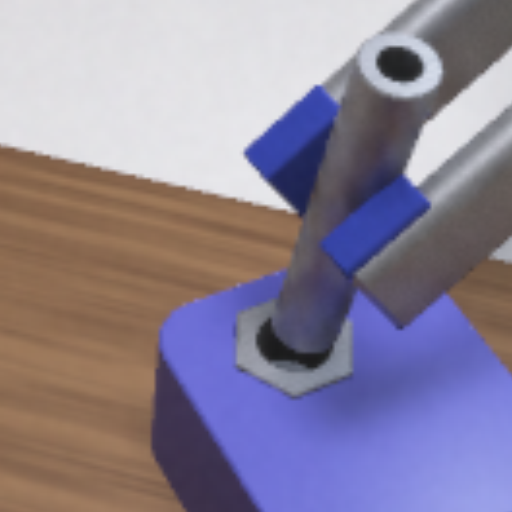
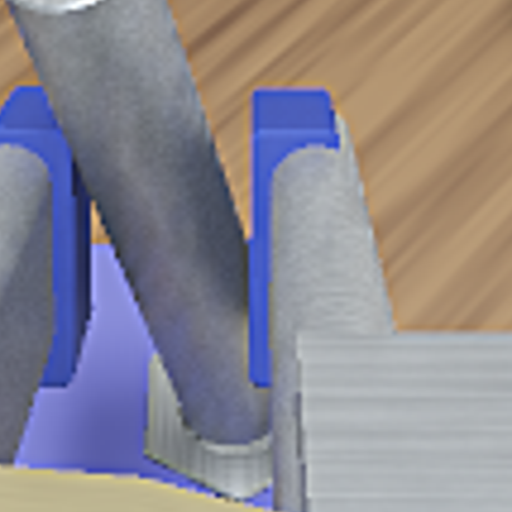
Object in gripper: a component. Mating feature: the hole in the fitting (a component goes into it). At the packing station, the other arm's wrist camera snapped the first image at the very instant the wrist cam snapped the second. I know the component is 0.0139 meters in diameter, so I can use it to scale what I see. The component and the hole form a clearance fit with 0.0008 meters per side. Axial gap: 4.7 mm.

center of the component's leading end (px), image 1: [306, 323]
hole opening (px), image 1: [294, 341]
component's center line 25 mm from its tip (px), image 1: [332, 250]
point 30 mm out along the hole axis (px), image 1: [314, 241]
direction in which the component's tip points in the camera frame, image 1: [-0.08, 0.51, 0.86]
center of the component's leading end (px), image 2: [237, 393]
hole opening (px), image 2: [240, 398]
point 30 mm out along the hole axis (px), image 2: [220, 253]
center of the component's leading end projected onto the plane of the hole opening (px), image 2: [240, 413]
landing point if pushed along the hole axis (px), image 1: [303, 338]

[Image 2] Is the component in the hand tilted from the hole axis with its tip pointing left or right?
right

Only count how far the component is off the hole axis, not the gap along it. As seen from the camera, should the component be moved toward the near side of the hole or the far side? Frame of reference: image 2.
far

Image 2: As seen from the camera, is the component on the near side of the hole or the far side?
near
